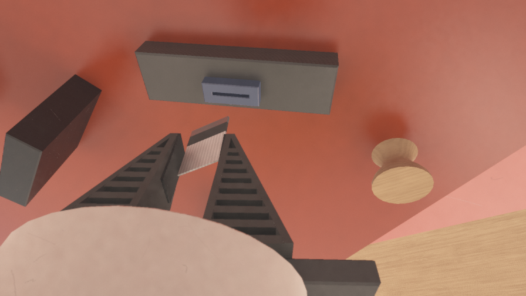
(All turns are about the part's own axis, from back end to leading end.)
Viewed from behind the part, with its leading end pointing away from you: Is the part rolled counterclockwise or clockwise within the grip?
Counterclockwise
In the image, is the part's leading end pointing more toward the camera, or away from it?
Away
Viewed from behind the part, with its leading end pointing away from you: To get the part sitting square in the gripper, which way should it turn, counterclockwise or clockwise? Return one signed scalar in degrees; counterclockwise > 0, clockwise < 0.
-26
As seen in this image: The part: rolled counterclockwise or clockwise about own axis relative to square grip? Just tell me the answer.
Counterclockwise
